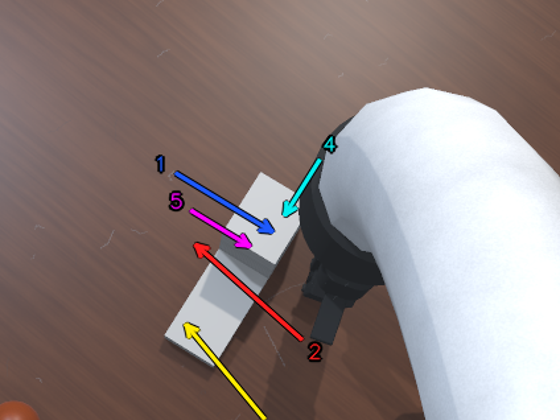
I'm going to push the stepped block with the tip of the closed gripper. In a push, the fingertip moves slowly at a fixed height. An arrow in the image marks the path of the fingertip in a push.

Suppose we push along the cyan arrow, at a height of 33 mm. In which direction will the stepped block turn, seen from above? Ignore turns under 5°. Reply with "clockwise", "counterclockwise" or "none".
none
